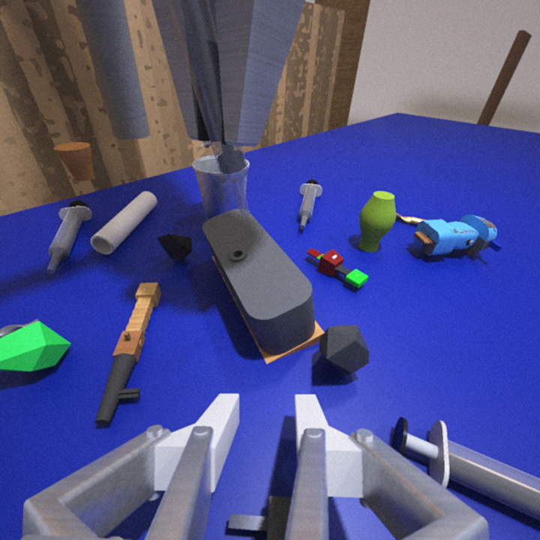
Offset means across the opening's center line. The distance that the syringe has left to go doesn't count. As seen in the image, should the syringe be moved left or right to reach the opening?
Left

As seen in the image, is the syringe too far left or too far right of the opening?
Too far right

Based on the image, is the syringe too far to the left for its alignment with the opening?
No

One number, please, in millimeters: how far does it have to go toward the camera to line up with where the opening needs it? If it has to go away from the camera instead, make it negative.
-4.5 mm

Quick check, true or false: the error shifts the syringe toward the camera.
True

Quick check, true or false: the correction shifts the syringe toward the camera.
False
